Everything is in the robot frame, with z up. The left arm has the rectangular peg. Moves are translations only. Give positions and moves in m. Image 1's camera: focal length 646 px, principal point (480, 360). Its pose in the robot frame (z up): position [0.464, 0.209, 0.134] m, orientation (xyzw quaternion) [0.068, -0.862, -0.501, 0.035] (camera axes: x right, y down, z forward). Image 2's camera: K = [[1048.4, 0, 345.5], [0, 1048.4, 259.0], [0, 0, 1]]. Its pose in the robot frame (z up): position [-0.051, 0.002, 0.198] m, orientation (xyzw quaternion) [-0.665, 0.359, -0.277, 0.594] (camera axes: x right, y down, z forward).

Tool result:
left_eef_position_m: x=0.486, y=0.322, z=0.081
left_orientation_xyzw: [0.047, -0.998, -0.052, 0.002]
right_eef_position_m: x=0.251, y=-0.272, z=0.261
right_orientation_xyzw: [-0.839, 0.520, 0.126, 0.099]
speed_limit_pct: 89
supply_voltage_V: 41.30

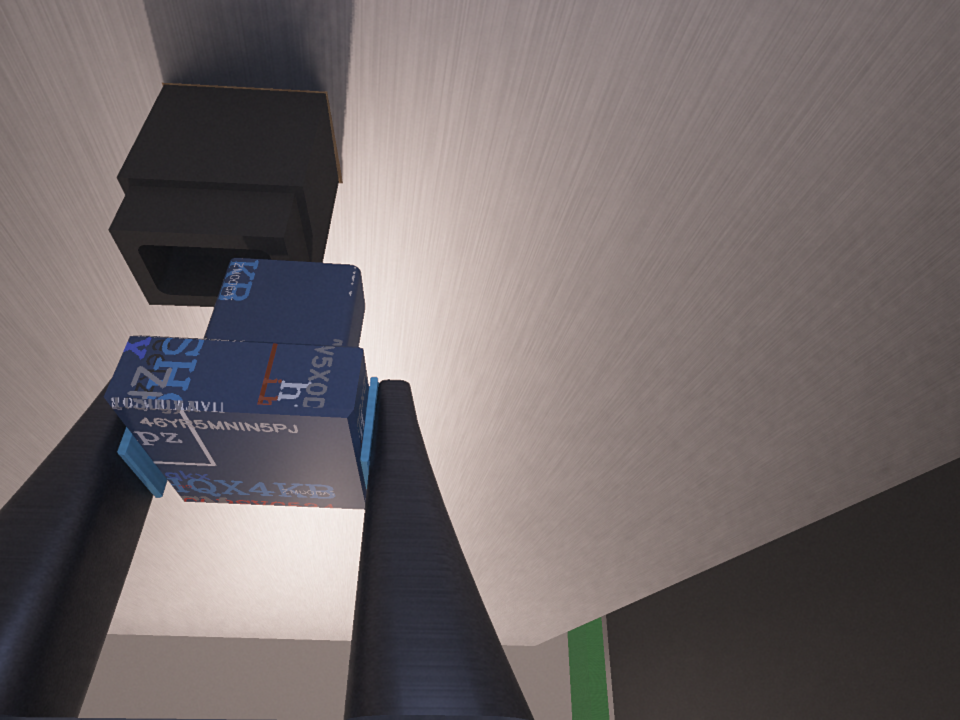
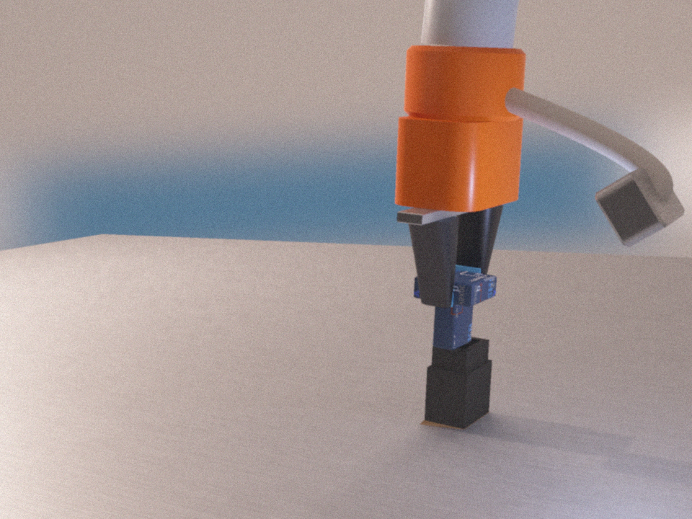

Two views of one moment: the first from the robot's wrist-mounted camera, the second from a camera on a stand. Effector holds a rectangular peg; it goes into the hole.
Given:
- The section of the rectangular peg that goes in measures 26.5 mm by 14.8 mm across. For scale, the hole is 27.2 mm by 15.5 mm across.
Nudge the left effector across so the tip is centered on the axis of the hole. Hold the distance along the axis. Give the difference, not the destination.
x=0.020, y=0.005, z=0.000
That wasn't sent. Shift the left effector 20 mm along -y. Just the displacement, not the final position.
x=0.000, y=-0.020, z=0.000
